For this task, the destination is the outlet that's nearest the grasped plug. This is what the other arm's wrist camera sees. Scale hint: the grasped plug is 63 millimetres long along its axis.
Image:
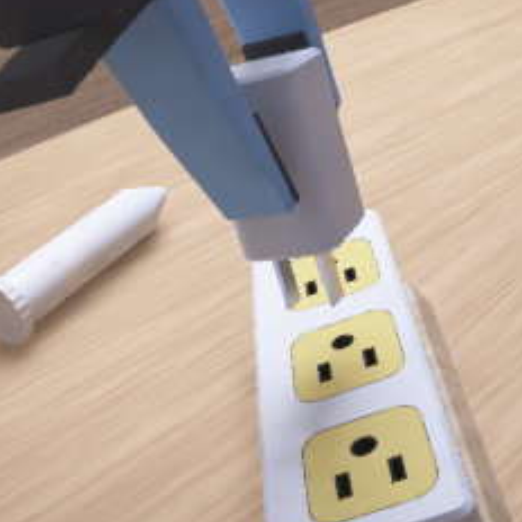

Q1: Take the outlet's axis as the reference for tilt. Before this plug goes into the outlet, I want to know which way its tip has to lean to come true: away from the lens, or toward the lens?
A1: Away from the lens
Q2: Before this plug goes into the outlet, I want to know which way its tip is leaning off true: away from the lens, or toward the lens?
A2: Toward the lens
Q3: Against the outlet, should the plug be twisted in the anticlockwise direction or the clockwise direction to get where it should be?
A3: anticlockwise
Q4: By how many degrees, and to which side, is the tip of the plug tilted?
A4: 5° to the left
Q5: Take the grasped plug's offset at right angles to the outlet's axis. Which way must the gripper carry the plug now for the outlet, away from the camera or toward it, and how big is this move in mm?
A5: Toward the camera, 4 mm.
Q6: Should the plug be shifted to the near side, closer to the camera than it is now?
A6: Yes
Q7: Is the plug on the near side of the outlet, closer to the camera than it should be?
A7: No
